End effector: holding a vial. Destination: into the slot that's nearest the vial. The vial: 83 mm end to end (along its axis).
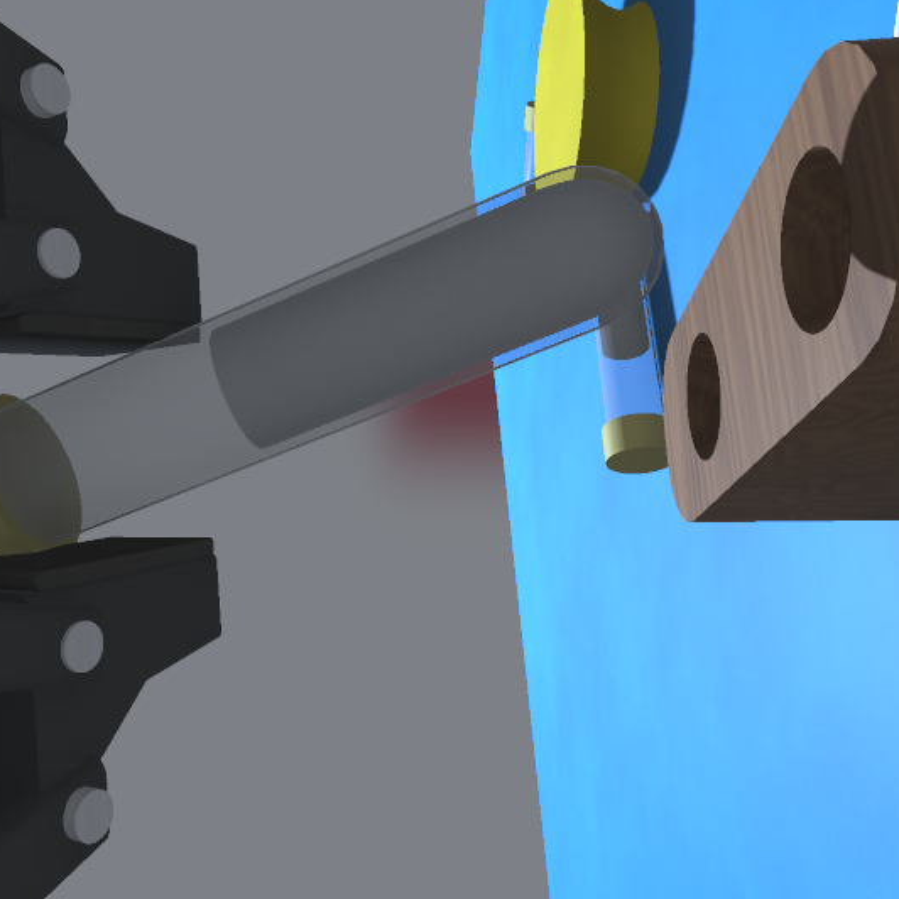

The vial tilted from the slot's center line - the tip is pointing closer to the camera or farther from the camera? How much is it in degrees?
closer, 1°

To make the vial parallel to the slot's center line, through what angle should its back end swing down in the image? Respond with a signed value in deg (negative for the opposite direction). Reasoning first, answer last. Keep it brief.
Tip at [656, 216]
50 mm back along its center line: [205, 403]
If it were straight, that would be at [162, 241]
The difference has a component of 163.9 px down in the image
At about 9.39 px/mm, that's 163.9 / 9.39 = 17.5 mm
Its back end leans asin(17.5 / 50) = 20° that way, so its tip points up in the image
Answer: -20

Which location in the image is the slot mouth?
[812, 241]

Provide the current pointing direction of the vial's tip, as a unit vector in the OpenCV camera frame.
[0.91, -0.36, -0.20]

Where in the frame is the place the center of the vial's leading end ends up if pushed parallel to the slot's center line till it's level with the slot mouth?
[811, 209]

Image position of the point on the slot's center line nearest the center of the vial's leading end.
[657, 248]

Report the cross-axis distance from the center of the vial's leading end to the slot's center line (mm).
3.1 mm
